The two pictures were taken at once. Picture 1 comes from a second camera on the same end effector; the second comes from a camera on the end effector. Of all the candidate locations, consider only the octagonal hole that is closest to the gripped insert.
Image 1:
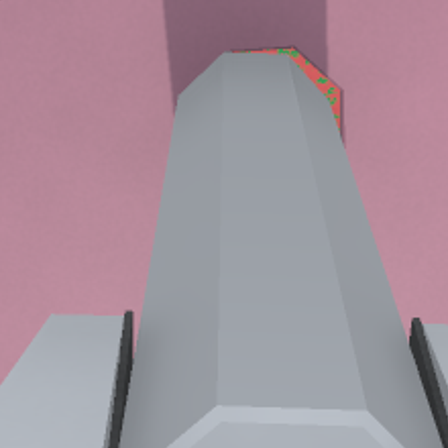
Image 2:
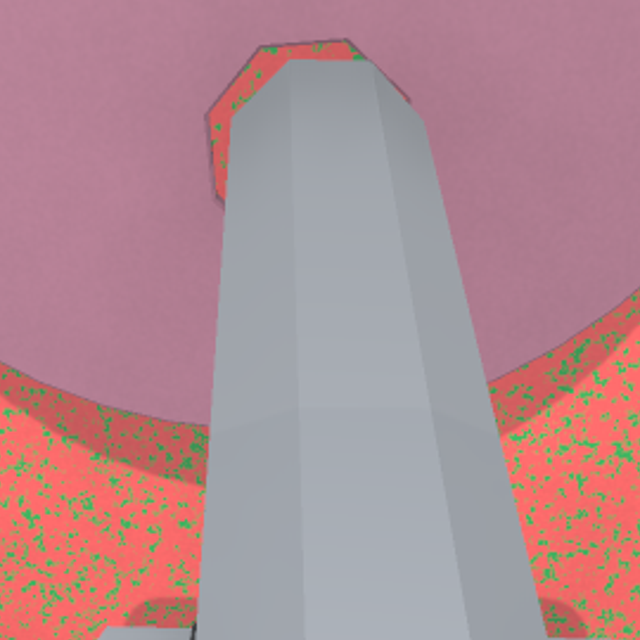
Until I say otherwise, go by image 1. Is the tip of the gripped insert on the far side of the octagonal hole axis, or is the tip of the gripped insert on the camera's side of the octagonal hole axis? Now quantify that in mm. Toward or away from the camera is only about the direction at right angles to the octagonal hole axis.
camera's side, 1 mm
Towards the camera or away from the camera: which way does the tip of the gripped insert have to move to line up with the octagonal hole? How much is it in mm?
away, 1 mm
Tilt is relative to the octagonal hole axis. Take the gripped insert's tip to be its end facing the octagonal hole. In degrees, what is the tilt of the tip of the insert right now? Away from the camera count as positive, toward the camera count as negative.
+4°
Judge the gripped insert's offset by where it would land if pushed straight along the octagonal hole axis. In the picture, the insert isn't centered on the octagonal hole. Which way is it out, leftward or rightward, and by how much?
Leftward, 2 mm
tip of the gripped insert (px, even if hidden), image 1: [251, 127]
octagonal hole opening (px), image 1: [264, 128]
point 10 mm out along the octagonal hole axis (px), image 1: [266, 151]
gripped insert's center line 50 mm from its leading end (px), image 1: [259, 238]
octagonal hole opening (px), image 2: [309, 150]
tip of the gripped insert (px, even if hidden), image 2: [325, 156]
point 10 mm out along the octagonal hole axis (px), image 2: [310, 176]
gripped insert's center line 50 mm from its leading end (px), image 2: [341, 360]
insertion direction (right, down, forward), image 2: [0.01, -0.57, 0.82]
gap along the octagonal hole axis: 1 mm
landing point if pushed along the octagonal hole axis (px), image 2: [325, 154]
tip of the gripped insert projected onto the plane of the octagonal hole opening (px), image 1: [251, 125]
